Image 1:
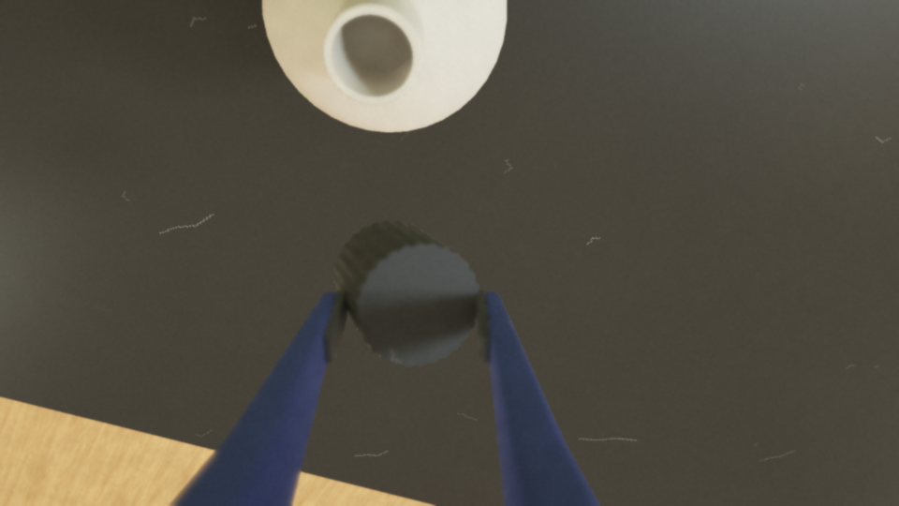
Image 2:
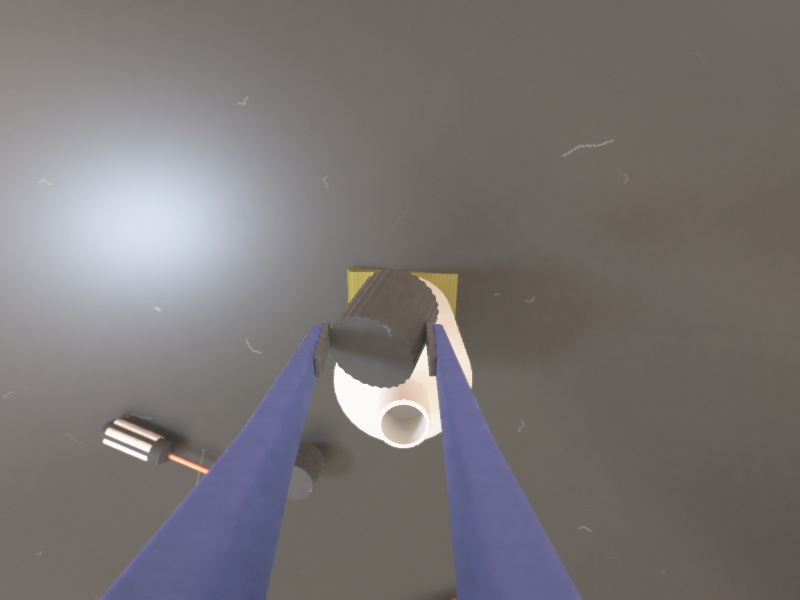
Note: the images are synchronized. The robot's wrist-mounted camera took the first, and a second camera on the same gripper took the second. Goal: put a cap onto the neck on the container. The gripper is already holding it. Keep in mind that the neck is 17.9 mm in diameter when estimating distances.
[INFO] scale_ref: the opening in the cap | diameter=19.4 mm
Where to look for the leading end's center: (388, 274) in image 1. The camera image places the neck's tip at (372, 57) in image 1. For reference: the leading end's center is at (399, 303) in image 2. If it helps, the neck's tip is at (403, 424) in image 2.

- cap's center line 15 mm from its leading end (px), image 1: (409, 295)
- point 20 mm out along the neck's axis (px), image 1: (360, 95)
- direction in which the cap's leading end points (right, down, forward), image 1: [-0.34, -0.24, 0.91]
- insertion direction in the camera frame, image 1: [0.00, -0.56, 0.83]
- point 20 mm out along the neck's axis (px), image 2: (404, 464)
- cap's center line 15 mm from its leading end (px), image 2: (379, 336)
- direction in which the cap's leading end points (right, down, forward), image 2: [0.34, -0.56, 0.76]
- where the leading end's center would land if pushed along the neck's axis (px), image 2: (399, 297)
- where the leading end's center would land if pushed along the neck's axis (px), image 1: (390, 256)

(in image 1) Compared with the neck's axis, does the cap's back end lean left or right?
right

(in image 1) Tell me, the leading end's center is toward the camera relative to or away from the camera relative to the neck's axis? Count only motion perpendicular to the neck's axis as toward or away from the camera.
away

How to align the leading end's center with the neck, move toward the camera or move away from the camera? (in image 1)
toward

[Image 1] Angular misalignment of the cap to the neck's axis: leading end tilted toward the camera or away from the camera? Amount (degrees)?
away, 23 degrees

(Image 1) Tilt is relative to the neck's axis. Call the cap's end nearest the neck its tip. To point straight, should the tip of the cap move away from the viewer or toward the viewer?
toward

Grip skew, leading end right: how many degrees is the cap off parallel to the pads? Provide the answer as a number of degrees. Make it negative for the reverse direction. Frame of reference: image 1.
-20

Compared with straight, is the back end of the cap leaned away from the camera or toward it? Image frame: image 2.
Away from the camera

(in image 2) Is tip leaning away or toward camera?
toward

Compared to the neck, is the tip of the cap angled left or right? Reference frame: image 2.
Right.
